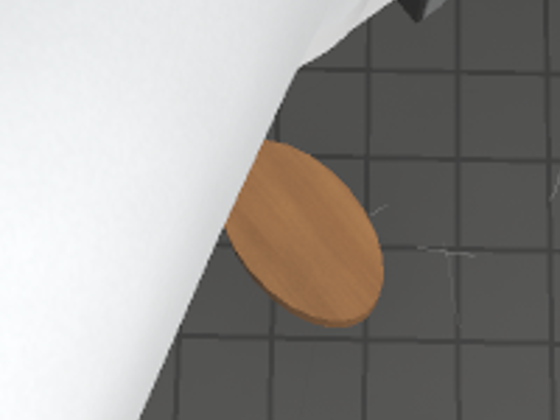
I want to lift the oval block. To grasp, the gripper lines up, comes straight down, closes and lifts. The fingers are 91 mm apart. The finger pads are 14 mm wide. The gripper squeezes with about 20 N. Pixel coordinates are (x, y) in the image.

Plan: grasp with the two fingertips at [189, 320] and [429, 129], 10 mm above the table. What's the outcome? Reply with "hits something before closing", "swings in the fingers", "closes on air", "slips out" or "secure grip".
secure grip
